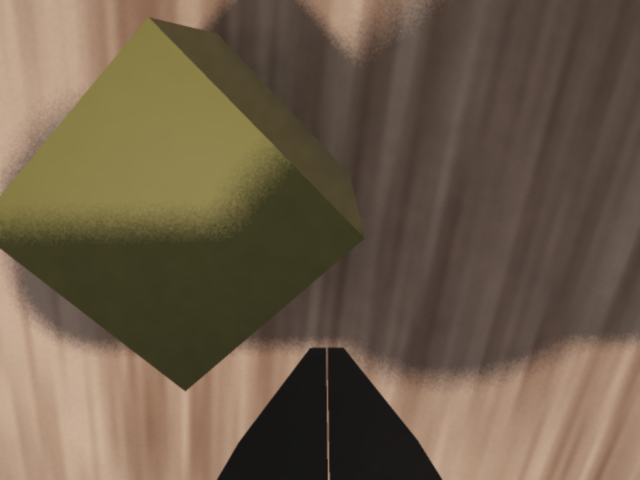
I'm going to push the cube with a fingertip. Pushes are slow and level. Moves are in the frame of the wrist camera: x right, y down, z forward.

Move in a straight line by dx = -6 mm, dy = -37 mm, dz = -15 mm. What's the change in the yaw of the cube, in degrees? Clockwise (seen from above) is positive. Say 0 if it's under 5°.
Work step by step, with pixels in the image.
The push goes from (326, 357) to (287, 140).
In the image, it goes mostly up.
The center of mass is at (202, 195). Projected to the push's height, it's at (208, 189).
The push's line passes right of the center of mass.
Pushing up, right of the center of mass, turns it counterclockwise.
Answer: -28

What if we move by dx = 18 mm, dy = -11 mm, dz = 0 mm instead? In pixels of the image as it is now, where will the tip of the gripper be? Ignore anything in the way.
(425, 296)

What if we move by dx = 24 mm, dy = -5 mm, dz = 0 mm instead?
(457, 331)

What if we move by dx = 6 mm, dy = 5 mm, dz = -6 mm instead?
(360, 398)
